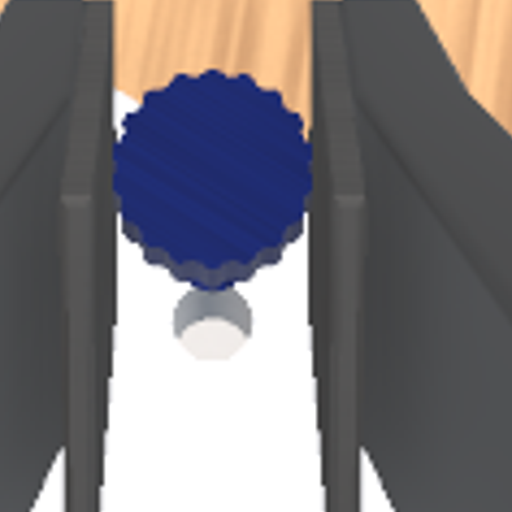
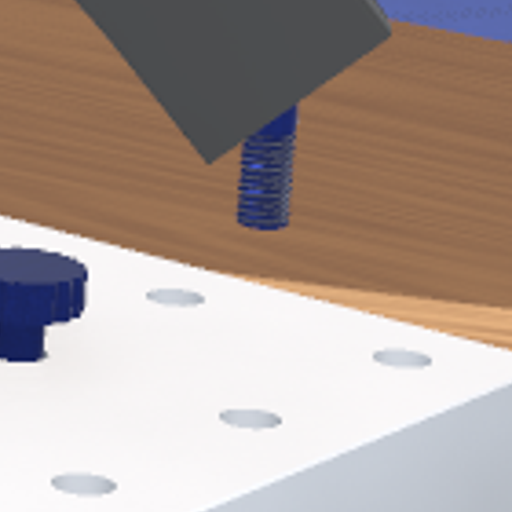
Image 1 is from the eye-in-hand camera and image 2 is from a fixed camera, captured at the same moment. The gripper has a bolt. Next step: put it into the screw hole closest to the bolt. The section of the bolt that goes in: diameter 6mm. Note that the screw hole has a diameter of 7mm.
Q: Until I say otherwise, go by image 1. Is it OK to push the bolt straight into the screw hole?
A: Yes. It's lined up and straight, so slide it straight in.
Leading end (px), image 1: (213, 256)
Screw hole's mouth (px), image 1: (212, 321)
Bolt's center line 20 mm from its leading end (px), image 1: (212, 179)
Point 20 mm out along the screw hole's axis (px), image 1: (212, 258)
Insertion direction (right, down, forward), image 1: [0.00, 0.47, 0.88]
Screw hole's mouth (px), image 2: (250, 418)
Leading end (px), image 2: (262, 223)
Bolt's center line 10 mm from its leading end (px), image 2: (269, 134)
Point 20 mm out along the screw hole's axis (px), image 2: (264, 244)
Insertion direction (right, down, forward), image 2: [-0.07, 0.96, 0.29]
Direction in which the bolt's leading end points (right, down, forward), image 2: [-0.06, 0.96, 0.28]
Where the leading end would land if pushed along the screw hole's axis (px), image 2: (245, 418)
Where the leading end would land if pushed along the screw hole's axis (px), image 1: (213, 327)
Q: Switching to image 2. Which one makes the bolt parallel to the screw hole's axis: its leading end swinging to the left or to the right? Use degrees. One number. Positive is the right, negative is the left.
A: 0
